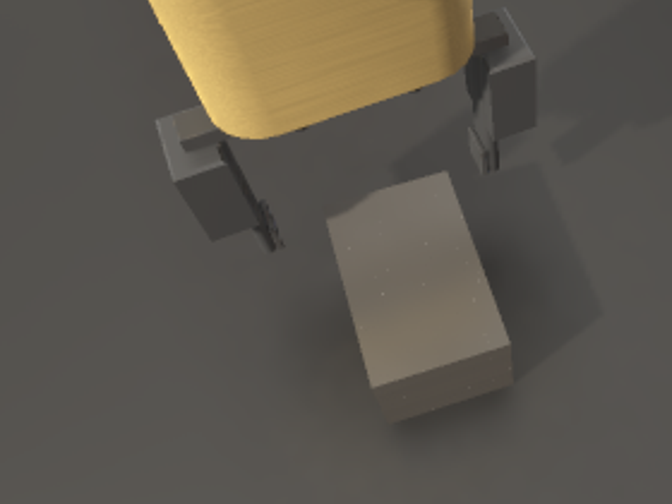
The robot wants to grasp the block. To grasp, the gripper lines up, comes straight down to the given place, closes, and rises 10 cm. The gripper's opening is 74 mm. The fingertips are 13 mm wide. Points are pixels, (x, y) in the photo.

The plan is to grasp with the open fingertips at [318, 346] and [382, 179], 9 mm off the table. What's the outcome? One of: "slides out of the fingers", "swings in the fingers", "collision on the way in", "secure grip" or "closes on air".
slides out of the fingers
